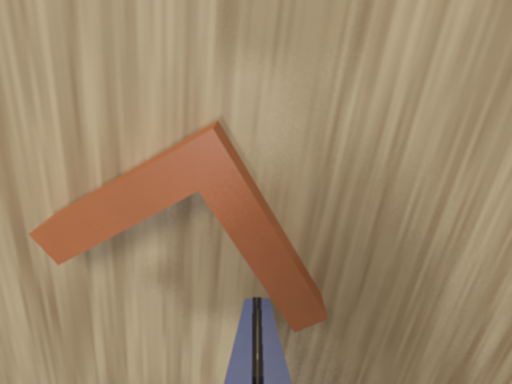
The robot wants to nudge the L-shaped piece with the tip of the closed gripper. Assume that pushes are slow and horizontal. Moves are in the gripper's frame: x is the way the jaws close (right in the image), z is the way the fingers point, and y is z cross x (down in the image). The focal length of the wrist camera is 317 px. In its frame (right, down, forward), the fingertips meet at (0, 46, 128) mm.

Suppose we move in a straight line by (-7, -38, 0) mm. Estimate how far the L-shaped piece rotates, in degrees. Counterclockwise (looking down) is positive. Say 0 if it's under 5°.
15
